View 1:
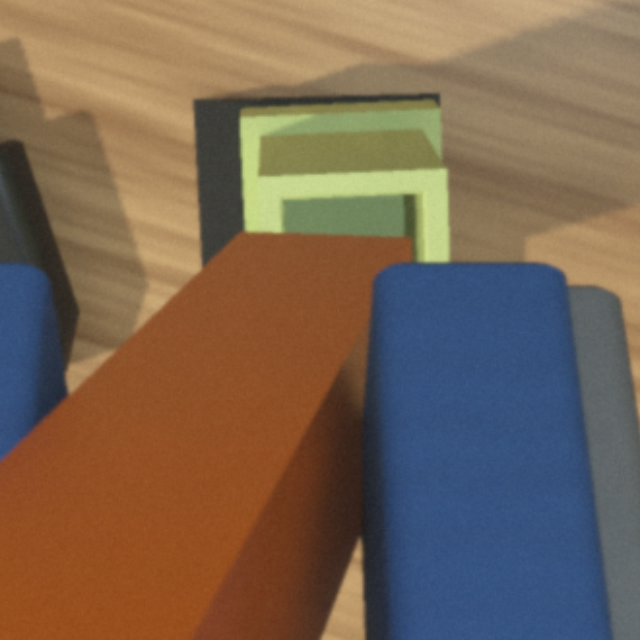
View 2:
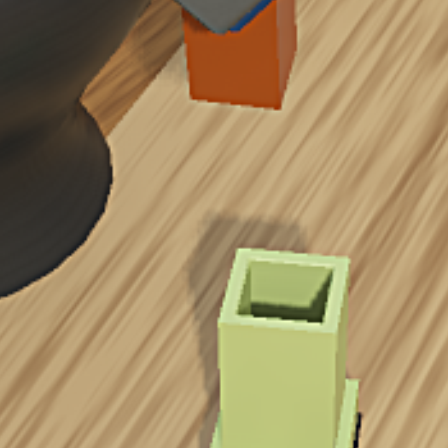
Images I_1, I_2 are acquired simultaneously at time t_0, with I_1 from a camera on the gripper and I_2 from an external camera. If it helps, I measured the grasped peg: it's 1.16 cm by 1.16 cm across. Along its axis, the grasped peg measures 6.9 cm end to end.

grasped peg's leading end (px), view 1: (325, 318)
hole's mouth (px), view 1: (355, 265)
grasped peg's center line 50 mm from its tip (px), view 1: (129, 620)
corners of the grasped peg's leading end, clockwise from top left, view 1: (241, 231), (412, 237), (410, 405), (242, 396)
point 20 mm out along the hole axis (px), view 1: (367, 318)
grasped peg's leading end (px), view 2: (244, 73)
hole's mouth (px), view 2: (285, 289)
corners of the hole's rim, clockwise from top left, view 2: (250, 258), (333, 265), (323, 321), (235, 313)
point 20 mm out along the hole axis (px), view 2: (286, 178)
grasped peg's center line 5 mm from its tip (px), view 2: (242, 44)
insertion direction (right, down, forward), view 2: [-0.03, 0.80, 0.60]
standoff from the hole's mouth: 39.1 mm
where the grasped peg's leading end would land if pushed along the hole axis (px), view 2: (248, 302)
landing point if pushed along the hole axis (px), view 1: (312, 213)
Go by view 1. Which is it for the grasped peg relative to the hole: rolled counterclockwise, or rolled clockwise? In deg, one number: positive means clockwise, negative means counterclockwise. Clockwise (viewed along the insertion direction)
3
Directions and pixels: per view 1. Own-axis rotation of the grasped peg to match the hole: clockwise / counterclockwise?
counterclockwise
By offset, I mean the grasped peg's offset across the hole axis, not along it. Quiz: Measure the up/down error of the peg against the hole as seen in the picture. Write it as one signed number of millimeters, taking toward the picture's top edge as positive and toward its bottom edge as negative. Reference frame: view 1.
+4.7 mm
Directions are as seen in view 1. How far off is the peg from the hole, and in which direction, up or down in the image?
4.7 mm up
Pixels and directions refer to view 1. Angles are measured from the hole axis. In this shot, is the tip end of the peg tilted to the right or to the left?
It's tilted to the right.
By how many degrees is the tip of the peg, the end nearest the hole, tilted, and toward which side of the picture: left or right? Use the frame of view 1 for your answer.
11° to the right
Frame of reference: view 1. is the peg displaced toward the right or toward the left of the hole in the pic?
toward the left
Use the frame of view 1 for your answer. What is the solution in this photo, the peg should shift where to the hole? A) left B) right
B
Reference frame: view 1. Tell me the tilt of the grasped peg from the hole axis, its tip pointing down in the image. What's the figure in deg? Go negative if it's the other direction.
0
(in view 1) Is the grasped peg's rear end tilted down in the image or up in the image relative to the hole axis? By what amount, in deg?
0 degrees
